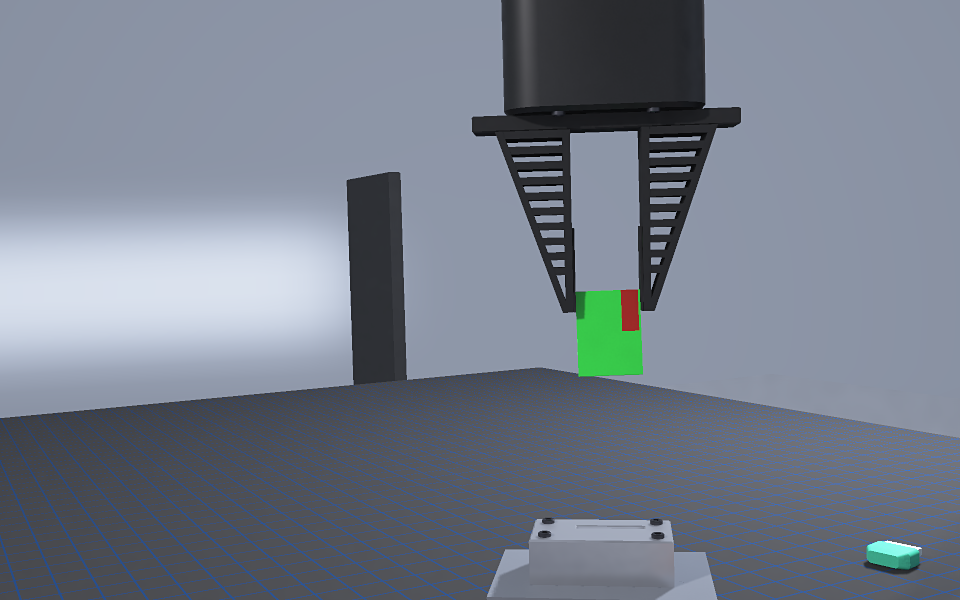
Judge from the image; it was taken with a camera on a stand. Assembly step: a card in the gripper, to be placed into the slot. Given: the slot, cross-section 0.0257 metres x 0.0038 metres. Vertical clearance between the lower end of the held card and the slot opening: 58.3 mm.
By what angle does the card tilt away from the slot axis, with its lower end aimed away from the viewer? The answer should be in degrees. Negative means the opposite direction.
-3
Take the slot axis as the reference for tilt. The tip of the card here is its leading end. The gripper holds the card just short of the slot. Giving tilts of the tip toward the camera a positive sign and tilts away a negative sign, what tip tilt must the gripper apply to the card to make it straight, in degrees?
-3°
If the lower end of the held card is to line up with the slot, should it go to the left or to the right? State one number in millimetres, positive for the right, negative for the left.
-1.2
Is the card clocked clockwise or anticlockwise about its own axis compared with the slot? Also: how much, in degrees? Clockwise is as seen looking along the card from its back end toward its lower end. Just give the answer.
Anticlockwise, 4°
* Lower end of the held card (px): (610, 375)
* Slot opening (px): (610, 527)
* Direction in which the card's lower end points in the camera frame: [0.04, 1.00, 0.00]
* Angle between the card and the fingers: 4°
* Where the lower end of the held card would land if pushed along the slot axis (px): (613, 528)
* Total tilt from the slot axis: 3°
